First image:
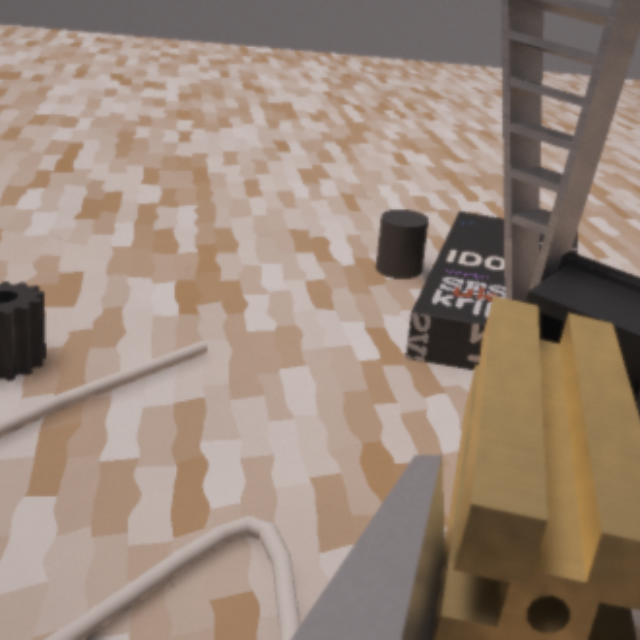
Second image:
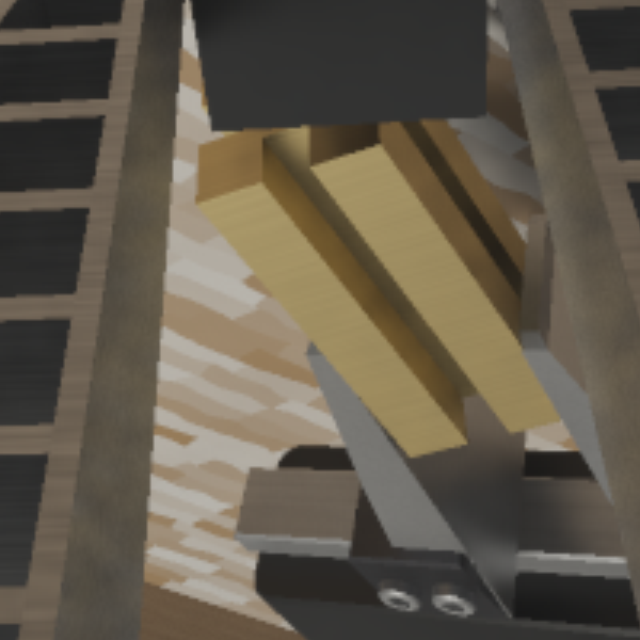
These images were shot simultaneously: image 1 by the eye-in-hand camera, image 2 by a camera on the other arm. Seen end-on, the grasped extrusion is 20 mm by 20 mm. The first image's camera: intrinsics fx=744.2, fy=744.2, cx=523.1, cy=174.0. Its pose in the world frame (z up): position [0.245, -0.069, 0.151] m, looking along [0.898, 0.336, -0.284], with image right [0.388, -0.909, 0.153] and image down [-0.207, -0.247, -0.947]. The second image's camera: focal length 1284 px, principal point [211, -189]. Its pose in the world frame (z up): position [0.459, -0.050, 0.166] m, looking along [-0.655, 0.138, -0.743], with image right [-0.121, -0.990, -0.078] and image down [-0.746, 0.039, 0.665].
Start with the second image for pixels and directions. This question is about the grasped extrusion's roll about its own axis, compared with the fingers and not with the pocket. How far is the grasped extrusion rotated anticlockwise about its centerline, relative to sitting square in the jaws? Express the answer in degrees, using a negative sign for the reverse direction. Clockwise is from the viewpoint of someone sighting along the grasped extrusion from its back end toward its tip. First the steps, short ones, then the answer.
Across its tip, its midline runs from [199, 125] to [373, 66]
Square in the fingers, that would run from [203, 107] to [372, 85]
So it's rolled about 14° clockwise
Final answer: -14
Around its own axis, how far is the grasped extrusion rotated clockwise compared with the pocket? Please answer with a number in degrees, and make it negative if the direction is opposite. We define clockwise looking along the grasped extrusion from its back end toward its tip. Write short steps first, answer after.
Across its tip, its midline runs from [199, 125] to [373, 66]
Matched to the pocket, that would run from [199, 126] to [373, 65]
So it's rolled about 1° anticlockwise
Final answer: -1
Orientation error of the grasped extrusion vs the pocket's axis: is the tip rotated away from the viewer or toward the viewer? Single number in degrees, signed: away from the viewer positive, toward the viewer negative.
1
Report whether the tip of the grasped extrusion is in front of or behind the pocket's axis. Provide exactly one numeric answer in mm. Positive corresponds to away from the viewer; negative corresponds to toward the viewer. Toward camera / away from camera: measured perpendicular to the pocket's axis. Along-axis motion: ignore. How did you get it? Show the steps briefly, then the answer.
The second image: tip at [284, 96], pocket at [340, 27]
The first image: tip at [537, 364], pocket at [577, 386]
Let g be the gap along the axis, d the offset away from the second image's camera, and s the offset to the right in the second image
s ≈ -6.3 mm
In the second image it looks 6.7 mm out along the axis: 0.71 g - 0.7 d - 0.02 s = 6.7
In the first image it looks 1.6 mm out along the axis: 0.47 g + 0.84 d - 0.28 s = 1.6
Solving: g = 5.8 mm, d = -3.5 mm
Final answer: -3.5
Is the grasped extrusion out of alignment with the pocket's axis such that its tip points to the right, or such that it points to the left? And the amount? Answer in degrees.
22 deg left
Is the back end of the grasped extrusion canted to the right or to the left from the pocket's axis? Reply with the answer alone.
right
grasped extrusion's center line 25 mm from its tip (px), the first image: [541, 451]
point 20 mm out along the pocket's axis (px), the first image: [535, 436]
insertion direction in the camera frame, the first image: [0.37, -0.10, 0.92]
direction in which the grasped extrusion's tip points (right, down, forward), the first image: [0.00, -0.21, 0.98]
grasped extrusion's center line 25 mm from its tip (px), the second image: [385, 233]
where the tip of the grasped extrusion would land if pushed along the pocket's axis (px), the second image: [280, 57]
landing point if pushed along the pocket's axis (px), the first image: [549, 353]
